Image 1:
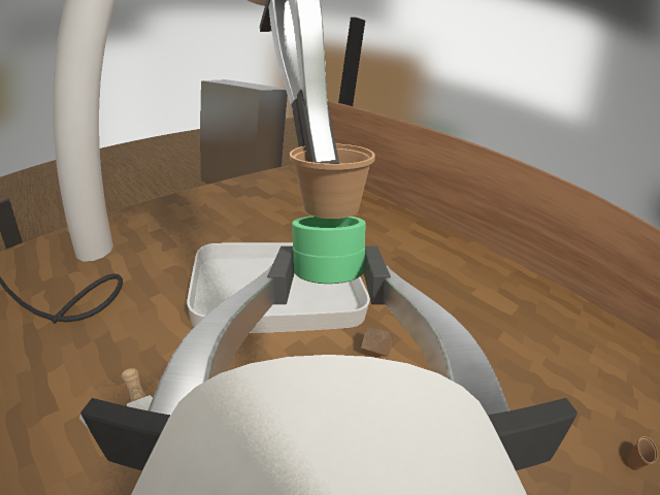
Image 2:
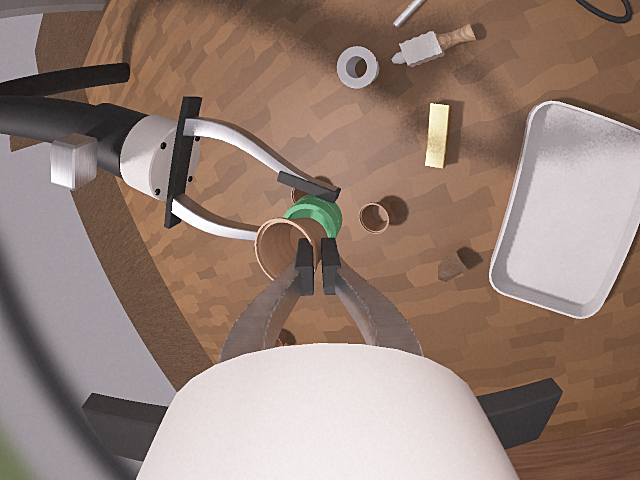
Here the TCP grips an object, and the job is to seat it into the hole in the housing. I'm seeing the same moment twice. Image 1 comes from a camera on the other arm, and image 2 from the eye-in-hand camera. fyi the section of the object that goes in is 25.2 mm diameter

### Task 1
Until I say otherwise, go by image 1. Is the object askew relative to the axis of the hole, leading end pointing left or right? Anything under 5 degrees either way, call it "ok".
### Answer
ok
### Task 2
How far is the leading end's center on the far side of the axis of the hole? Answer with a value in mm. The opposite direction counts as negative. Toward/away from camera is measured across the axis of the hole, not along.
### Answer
3
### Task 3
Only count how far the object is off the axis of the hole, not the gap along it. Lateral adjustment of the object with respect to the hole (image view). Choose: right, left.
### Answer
Left
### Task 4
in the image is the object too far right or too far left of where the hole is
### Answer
too far right
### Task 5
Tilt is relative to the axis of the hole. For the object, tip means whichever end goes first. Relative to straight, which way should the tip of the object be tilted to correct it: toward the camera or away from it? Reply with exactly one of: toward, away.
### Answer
toward
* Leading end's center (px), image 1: (331, 207)
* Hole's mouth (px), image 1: (328, 221)
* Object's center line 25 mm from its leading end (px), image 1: (332, 153)
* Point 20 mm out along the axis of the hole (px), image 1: (328, 177)
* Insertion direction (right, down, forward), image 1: [0.01, 0.97, 0.25]
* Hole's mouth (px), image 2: (307, 231)
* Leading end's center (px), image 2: (308, 239)
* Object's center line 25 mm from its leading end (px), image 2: (284, 253)
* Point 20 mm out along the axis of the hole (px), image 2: (297, 245)
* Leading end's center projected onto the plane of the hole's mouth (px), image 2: (311, 235)
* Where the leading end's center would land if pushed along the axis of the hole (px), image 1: (331, 220)
